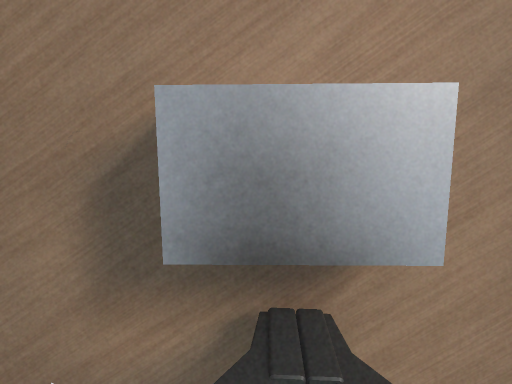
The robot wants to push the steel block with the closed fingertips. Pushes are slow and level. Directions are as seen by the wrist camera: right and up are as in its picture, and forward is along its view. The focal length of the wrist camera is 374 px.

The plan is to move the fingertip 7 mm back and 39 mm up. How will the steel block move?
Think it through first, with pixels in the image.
The push goes from (293, 341) to (297, 210).
In the image, it goes mostly up.
The center of mass is at (298, 171).
The push's line passes through the center of mass.
Pushing up, through the center of mass, slides it with almost no turn.
Answer: It slides along with almost no turn.

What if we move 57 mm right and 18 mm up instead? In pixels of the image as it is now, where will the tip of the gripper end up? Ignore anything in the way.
(487, 280)
